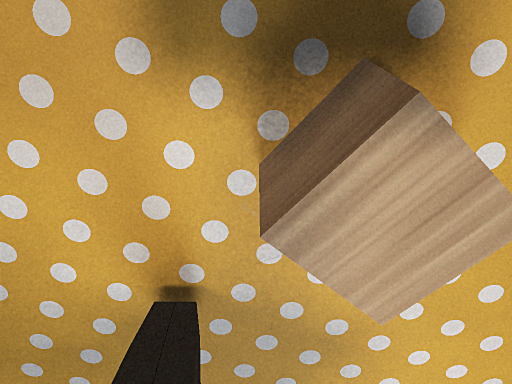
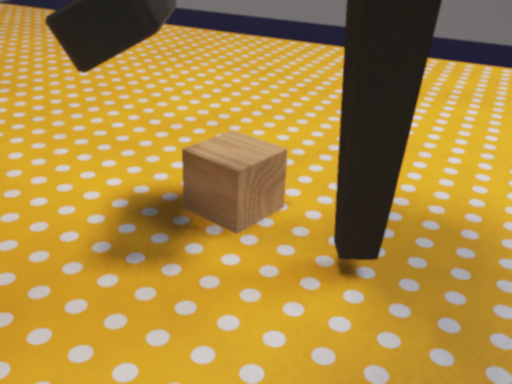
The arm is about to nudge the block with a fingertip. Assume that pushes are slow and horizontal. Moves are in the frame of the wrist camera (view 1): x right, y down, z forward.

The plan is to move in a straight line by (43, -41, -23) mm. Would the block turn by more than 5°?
No.
